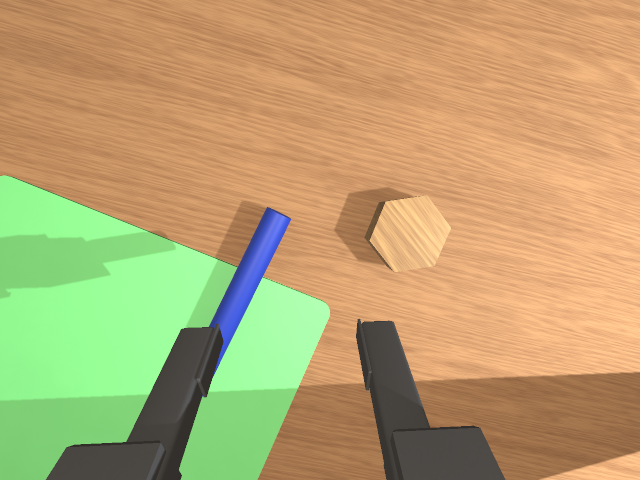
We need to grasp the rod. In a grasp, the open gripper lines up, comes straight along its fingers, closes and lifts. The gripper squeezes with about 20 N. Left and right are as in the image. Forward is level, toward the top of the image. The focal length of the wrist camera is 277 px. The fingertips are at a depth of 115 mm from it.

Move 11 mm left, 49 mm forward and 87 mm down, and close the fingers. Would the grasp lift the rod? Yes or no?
No

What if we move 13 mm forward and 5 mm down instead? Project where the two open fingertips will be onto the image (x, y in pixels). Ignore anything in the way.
(223, 299) and (355, 294)

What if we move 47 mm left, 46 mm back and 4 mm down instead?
(119, 430) and (247, 424)

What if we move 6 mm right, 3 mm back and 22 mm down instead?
(249, 317) and (361, 313)

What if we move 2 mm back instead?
(221, 336) and (356, 331)
